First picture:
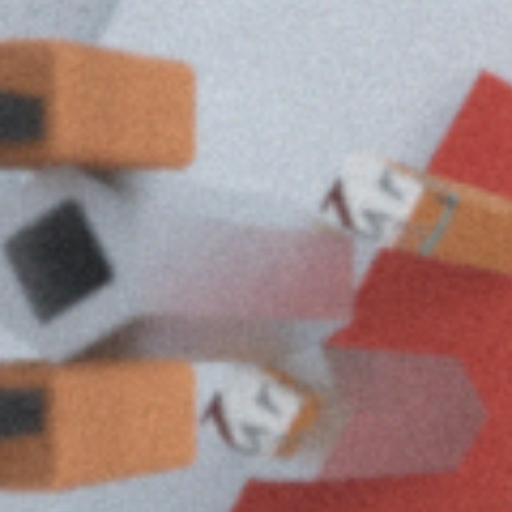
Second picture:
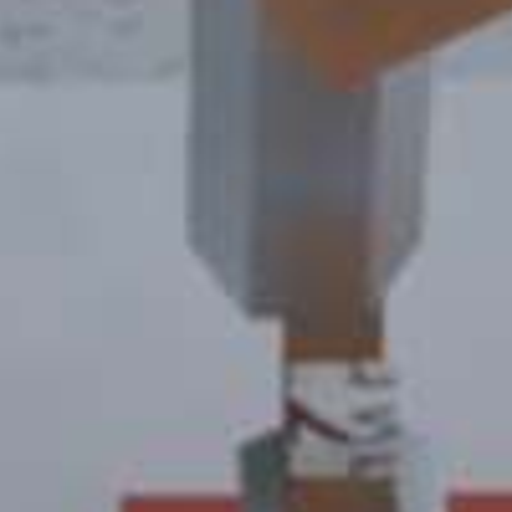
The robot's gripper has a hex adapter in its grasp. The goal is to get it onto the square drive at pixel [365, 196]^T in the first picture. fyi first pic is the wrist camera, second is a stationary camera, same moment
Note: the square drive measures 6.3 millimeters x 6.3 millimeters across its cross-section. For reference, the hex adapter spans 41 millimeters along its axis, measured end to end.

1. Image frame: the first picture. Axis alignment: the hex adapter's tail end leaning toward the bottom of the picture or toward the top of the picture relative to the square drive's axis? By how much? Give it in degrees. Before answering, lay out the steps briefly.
Leading end at [288, 279]
30 mm back along its center line: [132, 267]
If it were straight, that would be at [131, 254]
The difference has a component of 12.1 px toward the bottom of the picture
At about 13.53 px/mm, that's 12.1 / 13.53 = 0.9 mm
Its tail end leans asin(0.9 / 30) = 2° that way, so its leading end points toward the top of the picture
Final answer: down, 2°
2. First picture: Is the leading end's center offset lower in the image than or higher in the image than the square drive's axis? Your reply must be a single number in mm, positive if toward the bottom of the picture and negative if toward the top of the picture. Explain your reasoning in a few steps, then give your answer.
Leading end at [288, 279], square drive at [365, 196]
Gap along the axis ≈ 0.8 mm
Pushed straight on, it lands at [292, 280]
Its miss has a component of 97.5 px toward the bottom of the picture
Scale that way ≈ 11.49 px/mm
Offset = 97.5 / 11.49 = 8.5 mm
Final answer: 8.5
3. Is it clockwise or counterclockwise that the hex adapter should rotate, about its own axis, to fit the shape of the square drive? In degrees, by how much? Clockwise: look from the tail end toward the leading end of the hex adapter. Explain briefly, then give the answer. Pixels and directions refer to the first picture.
Across its leading end, its midline runs from [256, 219] to [320, 341]
Matched to the square drive, that would run from [233, 244] to [345, 315]
So it's rolled about 30° clockwise
Final answer: counterclockwise, 30°
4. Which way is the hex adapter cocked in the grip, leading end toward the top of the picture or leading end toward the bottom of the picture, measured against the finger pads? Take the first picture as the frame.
down
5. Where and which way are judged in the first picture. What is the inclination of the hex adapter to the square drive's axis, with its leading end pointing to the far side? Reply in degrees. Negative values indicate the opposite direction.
1
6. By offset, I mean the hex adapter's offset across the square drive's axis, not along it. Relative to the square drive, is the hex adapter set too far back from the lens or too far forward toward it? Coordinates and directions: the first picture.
Too far back from the lens, 5.1 mm.
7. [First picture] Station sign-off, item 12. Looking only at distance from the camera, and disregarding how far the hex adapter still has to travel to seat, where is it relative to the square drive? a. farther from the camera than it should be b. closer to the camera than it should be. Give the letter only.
a
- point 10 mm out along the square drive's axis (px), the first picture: [322, 184]
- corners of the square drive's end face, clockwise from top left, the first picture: [354, 147], [413, 182], [376, 246], [318, 210]
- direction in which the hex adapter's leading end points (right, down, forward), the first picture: [0.33, 0.06, 0.94]
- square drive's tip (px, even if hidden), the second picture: [335, 139]
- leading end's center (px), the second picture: [304, 245]
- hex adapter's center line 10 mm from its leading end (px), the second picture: [308, 131]
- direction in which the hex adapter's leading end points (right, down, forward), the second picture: [0.02, 0.60, 0.80]
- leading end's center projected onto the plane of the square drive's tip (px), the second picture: [304, 254]
